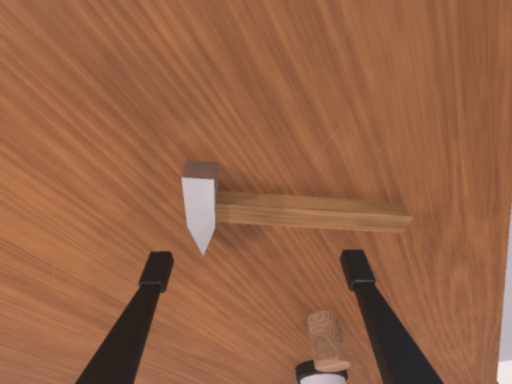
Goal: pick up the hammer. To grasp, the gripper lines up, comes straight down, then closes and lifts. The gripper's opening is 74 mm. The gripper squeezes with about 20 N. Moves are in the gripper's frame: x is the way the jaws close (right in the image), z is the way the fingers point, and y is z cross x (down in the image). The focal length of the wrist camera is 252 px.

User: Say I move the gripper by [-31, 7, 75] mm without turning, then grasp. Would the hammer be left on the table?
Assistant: No.

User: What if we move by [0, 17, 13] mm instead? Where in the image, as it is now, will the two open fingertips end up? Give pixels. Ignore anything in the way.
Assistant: [186, 255] and [327, 254]

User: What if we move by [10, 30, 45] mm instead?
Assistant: [215, 226] and [328, 225]

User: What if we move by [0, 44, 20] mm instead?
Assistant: [196, 273] and [317, 272]

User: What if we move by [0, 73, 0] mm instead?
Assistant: [198, 328] and [316, 326]

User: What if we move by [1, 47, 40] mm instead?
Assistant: [203, 250] and [311, 249]

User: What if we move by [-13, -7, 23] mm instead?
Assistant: [156, 208] and [305, 207]

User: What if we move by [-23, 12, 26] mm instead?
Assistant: [148, 231] and [282, 230]

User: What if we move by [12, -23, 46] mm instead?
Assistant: [209, 157] and [349, 155]
